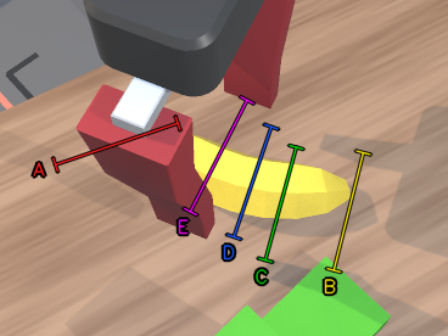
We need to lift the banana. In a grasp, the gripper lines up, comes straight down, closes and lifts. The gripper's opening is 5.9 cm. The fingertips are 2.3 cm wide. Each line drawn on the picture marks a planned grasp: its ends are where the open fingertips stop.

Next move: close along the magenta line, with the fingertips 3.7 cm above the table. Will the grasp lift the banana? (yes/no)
no
